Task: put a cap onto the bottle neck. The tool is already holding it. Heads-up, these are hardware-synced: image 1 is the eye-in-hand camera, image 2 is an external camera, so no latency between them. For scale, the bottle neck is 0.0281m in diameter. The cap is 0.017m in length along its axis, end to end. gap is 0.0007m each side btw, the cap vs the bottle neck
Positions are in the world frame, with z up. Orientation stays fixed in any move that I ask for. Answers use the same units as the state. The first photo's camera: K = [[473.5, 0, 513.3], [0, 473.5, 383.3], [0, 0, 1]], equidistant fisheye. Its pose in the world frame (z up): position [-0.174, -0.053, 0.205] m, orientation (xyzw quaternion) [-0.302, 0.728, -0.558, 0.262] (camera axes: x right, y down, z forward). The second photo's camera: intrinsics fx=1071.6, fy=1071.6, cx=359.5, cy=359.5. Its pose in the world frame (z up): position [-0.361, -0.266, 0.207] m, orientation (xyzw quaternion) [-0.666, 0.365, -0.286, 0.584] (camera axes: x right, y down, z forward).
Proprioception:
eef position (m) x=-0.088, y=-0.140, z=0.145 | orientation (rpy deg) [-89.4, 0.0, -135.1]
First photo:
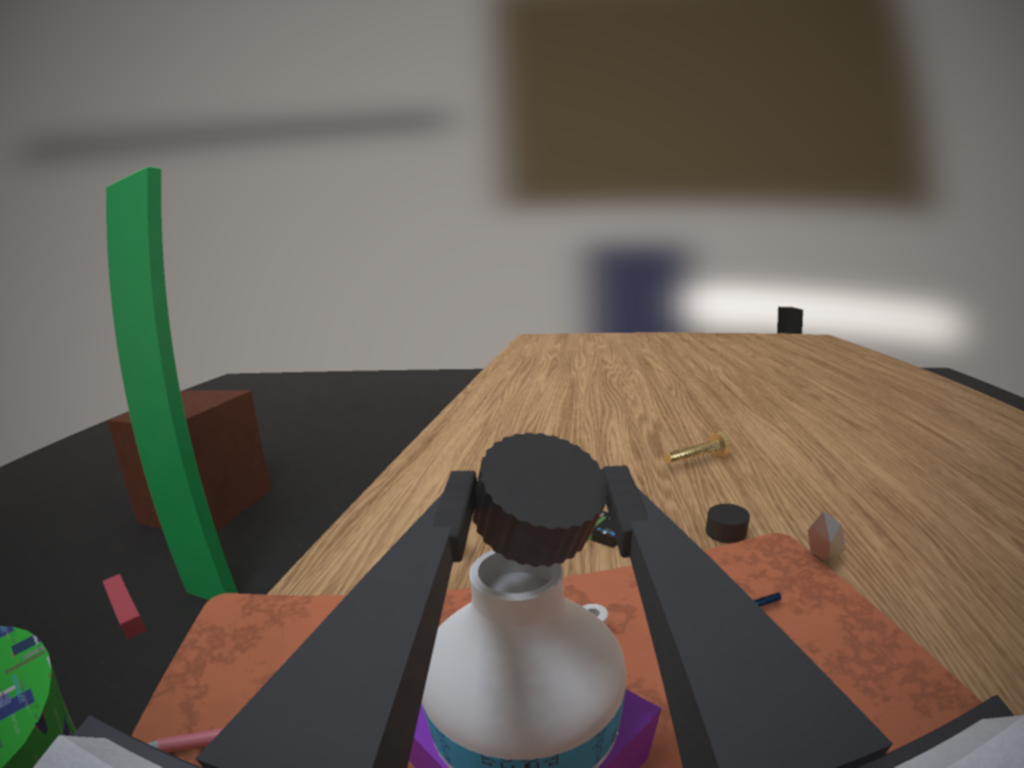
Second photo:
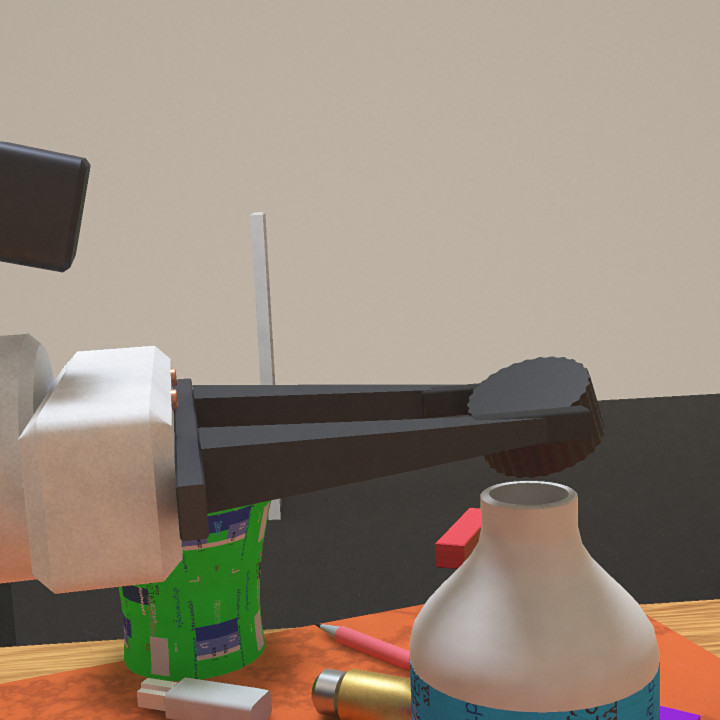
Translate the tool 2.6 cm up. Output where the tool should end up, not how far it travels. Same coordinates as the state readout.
x=-0.088, y=-0.140, z=0.171

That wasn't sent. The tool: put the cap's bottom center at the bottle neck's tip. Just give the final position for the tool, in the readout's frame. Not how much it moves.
x=-0.087, y=-0.134, z=0.128
